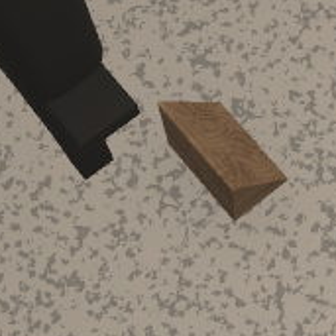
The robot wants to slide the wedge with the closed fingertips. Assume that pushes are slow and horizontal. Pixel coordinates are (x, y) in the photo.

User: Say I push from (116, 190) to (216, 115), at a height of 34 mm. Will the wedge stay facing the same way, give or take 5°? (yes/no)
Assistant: no
